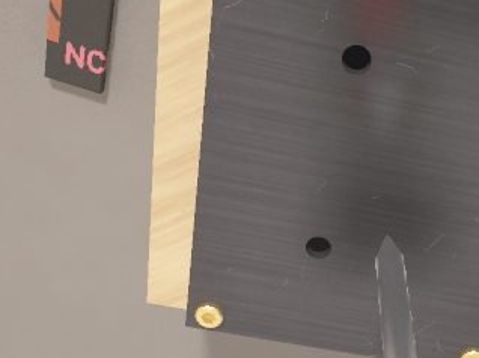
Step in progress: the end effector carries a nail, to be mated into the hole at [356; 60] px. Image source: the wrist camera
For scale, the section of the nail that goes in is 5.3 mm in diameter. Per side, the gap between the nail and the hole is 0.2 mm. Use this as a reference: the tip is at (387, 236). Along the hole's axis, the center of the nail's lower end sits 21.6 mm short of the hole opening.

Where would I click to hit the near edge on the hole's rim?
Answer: (356, 44)
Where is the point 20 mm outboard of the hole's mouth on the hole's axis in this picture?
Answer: (355, 101)
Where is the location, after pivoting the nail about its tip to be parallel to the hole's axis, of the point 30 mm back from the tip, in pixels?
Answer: (391, 332)
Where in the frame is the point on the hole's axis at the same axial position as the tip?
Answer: (355, 105)
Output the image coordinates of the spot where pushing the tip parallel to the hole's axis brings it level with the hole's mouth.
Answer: (385, 183)
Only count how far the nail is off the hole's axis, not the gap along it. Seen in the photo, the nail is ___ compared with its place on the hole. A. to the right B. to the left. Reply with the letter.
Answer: A
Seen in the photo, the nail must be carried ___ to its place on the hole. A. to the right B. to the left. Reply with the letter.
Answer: B
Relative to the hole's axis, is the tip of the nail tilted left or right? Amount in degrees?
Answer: Left, 2 degrees
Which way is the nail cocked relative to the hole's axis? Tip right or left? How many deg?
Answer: Left, 2 degrees
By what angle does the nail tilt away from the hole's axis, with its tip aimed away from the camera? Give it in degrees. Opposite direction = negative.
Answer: -2
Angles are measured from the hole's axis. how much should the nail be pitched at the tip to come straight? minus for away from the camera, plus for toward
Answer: -2°
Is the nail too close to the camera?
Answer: No.
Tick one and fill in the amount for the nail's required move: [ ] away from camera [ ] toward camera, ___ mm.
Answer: Toward camera, 25.8 mm
